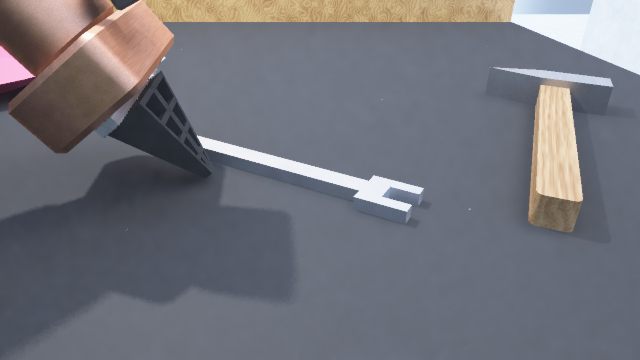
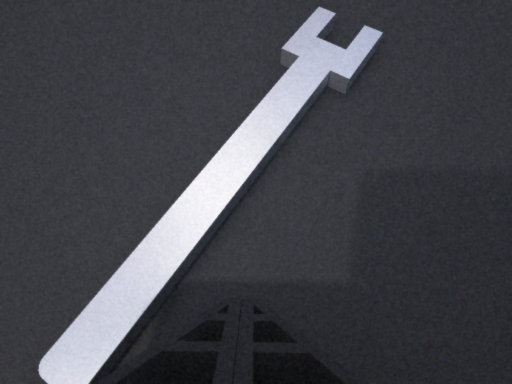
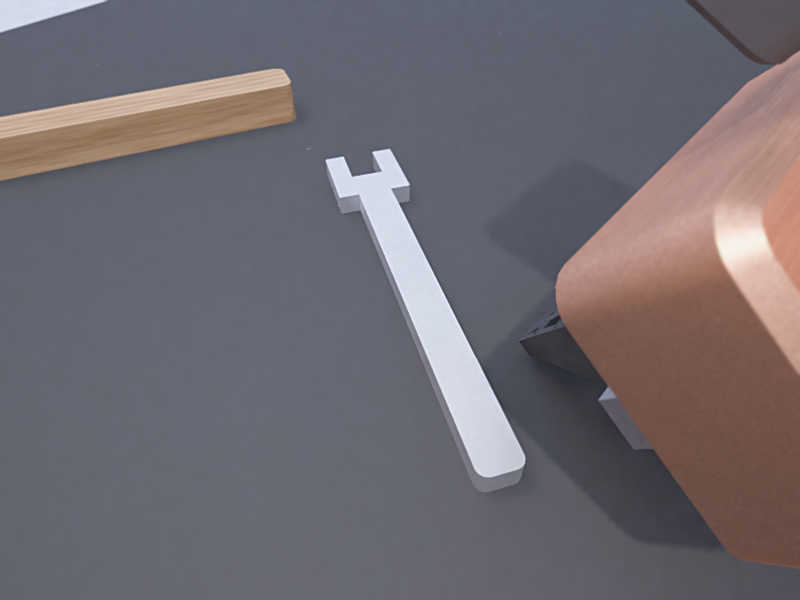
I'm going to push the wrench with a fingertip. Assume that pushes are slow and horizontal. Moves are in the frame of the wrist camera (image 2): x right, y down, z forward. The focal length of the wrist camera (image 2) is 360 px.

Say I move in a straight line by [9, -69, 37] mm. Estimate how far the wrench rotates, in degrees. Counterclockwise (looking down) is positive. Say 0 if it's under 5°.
0

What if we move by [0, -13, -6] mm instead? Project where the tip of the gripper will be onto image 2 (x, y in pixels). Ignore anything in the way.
[242, 263]

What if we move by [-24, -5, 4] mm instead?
[159, 286]
